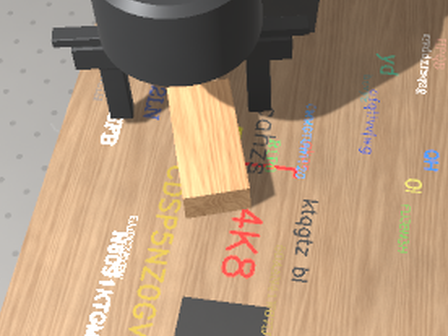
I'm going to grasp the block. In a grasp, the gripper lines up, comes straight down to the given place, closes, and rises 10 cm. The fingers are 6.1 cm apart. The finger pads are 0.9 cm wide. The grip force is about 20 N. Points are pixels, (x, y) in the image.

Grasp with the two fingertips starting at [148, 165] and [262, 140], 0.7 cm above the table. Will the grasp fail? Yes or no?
No
